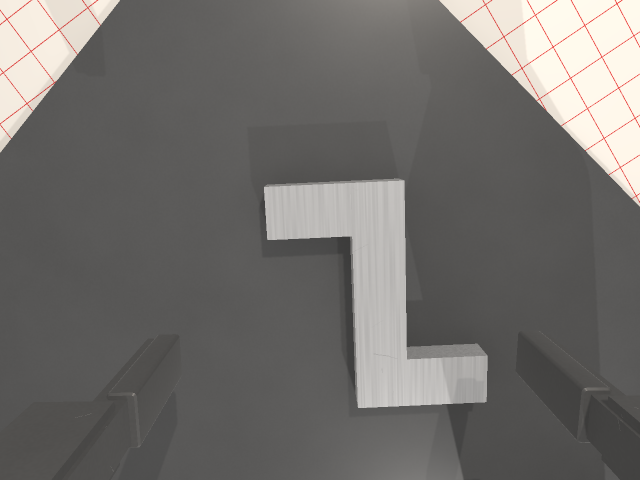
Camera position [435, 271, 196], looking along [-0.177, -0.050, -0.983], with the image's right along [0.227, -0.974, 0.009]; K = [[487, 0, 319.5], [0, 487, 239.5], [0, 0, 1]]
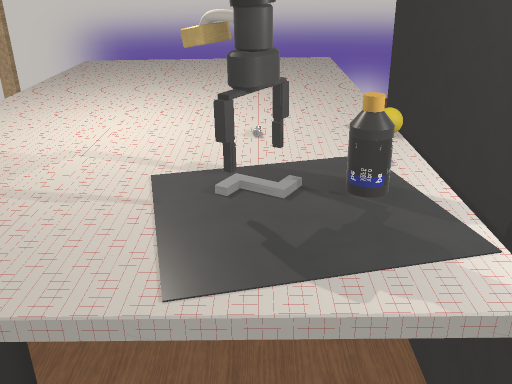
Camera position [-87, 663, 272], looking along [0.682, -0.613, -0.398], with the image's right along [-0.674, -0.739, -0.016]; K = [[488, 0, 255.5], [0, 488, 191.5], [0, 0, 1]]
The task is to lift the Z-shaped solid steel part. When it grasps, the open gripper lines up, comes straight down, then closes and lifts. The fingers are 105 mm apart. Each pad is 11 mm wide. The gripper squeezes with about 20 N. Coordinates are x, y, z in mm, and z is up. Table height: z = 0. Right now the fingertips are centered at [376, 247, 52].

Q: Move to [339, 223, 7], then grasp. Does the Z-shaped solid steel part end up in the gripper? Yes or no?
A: Yes

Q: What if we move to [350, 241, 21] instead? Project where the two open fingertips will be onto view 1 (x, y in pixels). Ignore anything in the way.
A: [205, 385] and [477, 382]

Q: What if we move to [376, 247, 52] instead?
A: [181, 356] and [516, 352]

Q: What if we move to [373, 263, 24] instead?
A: [158, 321] and [442, 318]

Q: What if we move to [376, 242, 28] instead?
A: [213, 330] and [502, 327]

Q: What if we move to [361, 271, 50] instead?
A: [98, 379] and [426, 376]

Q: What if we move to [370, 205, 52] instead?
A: [308, 399] and [636, 395]
